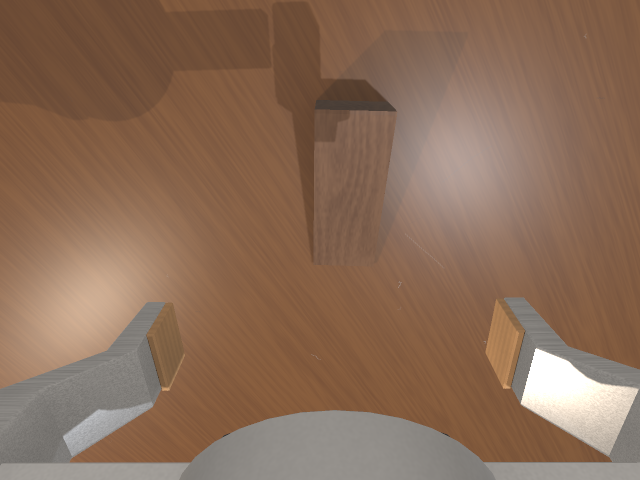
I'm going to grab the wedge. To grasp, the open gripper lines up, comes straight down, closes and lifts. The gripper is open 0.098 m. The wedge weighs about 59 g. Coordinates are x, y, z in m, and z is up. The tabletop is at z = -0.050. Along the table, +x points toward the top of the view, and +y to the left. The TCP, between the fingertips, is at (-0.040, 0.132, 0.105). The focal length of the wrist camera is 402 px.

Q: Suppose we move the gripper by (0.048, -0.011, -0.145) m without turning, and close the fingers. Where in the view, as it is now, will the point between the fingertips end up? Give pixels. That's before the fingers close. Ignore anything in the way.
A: (351, 103)

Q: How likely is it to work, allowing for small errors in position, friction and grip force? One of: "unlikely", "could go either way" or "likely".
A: likely

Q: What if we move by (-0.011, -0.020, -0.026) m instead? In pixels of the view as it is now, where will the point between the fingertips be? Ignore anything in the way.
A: (384, 307)

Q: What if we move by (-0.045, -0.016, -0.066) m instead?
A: (362, 315)

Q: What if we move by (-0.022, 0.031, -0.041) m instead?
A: (259, 307)

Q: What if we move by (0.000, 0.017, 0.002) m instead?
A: (277, 332)
